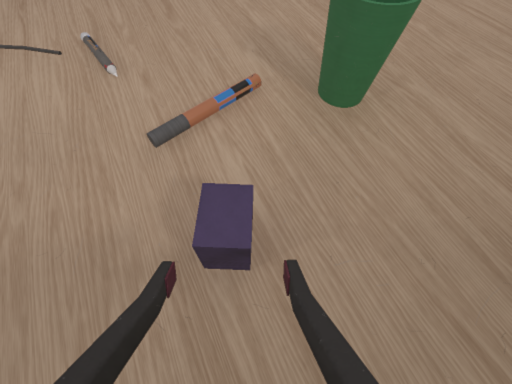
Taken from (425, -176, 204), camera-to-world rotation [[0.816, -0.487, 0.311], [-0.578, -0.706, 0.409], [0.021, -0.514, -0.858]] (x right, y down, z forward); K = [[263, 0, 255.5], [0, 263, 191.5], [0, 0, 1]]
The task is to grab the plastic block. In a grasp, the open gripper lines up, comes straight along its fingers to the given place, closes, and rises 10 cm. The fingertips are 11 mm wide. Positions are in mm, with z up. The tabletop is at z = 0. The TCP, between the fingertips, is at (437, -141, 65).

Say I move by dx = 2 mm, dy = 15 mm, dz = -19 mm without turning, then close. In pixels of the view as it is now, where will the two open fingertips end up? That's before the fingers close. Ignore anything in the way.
(175, 255) and (267, 254)

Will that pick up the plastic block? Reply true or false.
false

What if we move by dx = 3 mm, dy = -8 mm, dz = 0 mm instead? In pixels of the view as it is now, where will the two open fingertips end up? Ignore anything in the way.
(187, 279) and (296, 278)

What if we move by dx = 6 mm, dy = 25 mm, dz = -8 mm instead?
(169, 232) and (264, 231)
